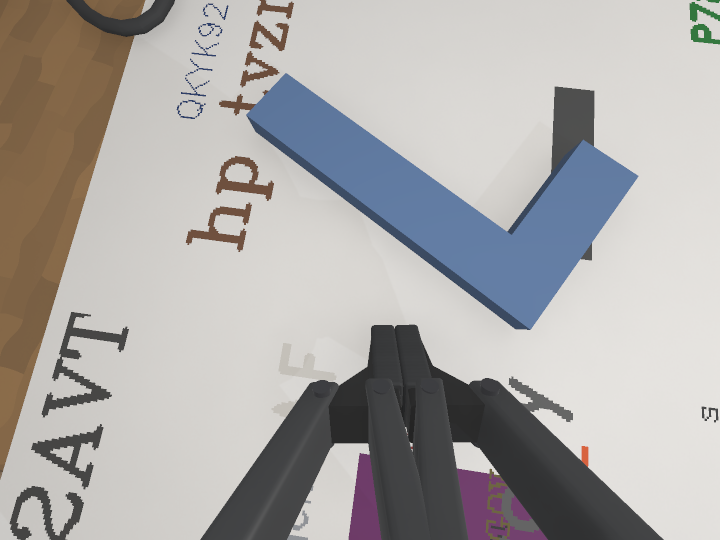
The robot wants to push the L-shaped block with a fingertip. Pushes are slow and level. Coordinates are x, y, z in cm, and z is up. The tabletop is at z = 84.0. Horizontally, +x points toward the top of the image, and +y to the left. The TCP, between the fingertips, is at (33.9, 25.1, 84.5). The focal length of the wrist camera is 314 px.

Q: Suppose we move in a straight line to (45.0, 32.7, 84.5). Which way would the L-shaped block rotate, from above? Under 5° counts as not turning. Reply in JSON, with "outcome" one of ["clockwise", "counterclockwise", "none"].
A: {"outcome": "none"}

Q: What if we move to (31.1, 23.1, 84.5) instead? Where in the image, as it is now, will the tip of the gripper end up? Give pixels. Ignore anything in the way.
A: (453, 430)

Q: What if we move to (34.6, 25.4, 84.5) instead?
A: (382, 321)

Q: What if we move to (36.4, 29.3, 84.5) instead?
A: (276, 272)

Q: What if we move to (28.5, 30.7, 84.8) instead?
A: (214, 521)

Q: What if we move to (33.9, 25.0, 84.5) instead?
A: (394, 344)
